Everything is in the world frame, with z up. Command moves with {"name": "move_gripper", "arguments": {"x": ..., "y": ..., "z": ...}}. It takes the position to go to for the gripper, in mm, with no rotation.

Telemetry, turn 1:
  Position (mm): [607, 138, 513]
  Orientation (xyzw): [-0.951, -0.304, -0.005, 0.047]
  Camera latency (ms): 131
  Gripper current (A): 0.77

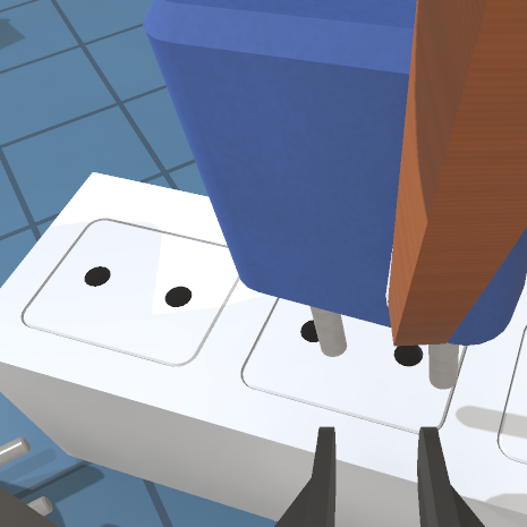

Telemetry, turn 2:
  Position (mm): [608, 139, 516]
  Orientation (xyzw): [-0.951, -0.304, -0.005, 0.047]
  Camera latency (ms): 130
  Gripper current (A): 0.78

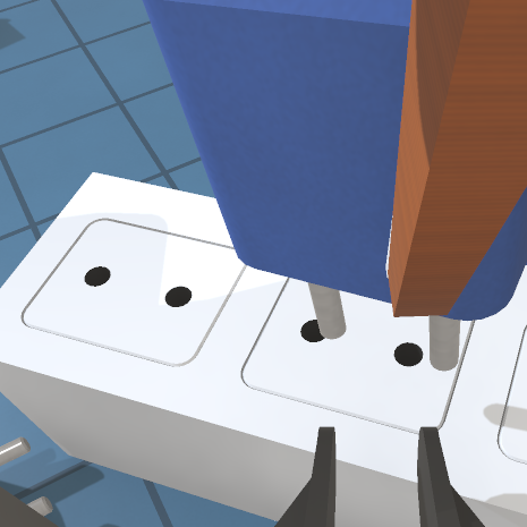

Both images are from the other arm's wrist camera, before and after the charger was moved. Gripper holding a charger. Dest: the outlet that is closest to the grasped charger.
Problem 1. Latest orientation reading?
[-0.951, -0.304, -0.005, 0.047]
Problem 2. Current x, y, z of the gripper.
[608, 139, 516]
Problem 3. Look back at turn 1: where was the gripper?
[607, 138, 513]
